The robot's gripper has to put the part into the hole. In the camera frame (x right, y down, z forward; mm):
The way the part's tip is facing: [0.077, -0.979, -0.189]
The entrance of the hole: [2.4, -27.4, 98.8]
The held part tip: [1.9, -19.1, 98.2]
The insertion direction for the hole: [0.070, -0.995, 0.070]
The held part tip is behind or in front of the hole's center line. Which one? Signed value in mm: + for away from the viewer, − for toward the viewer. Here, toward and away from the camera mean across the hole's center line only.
0.0

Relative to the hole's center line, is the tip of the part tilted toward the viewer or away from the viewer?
Toward

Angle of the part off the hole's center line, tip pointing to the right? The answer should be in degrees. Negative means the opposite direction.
1
